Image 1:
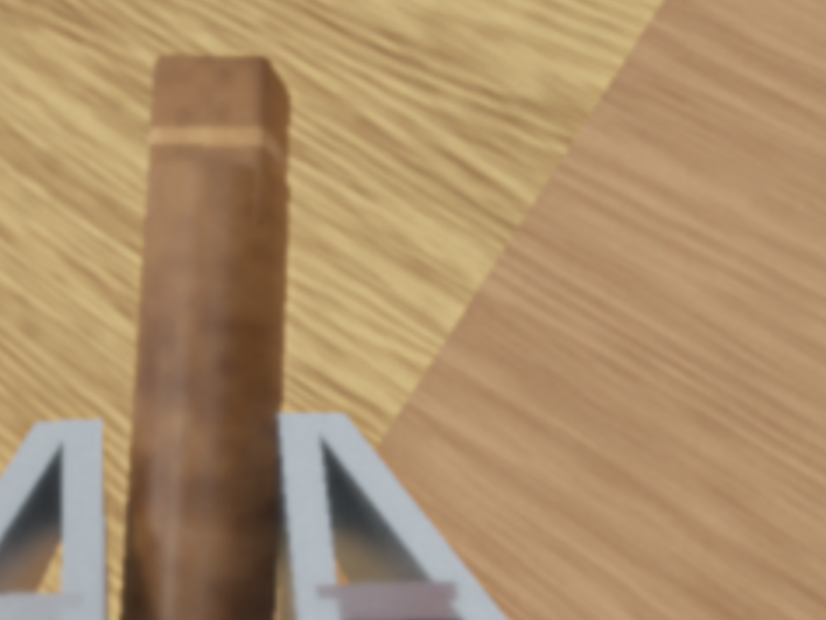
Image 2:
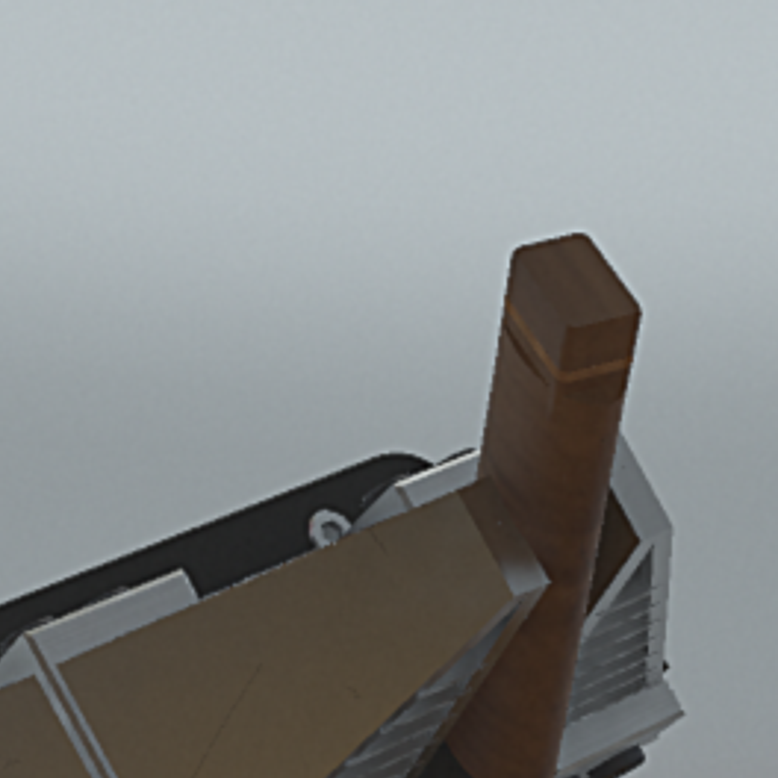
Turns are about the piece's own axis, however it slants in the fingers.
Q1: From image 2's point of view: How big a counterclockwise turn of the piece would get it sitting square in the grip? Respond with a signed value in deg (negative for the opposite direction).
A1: +12.2
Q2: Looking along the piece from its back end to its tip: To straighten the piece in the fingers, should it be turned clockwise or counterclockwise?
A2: Clockwise
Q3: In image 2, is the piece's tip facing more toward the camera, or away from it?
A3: Toward
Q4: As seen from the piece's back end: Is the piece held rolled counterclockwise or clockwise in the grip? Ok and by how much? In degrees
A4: Counterclockwise, 12.2°
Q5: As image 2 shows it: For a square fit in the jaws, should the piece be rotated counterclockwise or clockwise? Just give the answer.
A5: Counterclockwise
